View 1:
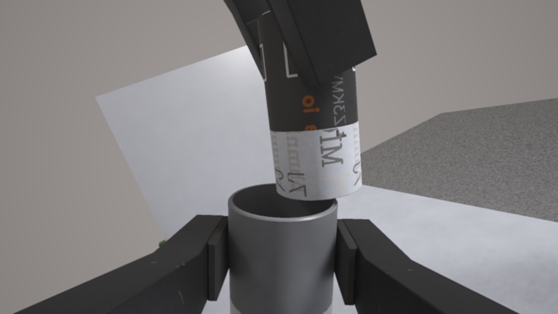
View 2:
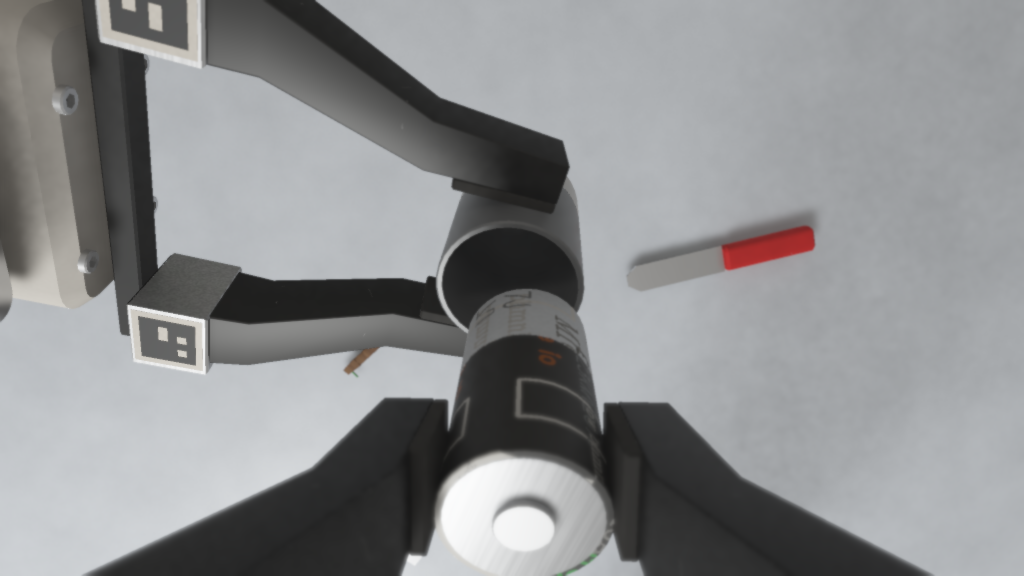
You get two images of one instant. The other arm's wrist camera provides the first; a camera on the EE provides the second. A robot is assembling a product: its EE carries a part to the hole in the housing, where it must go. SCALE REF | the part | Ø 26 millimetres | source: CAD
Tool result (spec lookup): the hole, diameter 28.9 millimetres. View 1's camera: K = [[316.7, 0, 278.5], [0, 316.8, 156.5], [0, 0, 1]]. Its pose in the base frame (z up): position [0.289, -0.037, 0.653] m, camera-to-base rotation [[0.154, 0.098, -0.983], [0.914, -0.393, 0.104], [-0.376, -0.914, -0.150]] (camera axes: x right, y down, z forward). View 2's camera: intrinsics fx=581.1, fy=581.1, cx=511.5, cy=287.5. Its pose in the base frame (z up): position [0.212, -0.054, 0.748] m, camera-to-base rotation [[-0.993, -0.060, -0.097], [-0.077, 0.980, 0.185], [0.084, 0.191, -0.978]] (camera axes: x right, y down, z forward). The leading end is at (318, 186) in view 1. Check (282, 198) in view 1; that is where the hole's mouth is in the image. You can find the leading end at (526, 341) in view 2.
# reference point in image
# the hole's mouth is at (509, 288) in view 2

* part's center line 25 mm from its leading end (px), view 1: (311, 105)
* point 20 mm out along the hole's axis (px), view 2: (502, 348)
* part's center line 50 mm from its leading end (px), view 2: (523, 522)
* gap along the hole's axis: 2 mm
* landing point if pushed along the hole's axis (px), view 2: (526, 336)
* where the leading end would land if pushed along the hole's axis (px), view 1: (318, 191)

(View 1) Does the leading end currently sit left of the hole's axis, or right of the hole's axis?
right

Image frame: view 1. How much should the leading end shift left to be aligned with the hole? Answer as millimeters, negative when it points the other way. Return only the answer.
+11

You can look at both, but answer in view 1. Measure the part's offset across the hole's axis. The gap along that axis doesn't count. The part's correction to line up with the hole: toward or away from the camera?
Toward

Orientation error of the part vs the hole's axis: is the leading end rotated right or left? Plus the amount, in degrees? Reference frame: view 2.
left, 1.3°

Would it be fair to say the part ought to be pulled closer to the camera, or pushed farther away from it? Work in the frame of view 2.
pulled

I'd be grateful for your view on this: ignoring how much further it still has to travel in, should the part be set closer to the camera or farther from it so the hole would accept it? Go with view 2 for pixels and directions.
closer
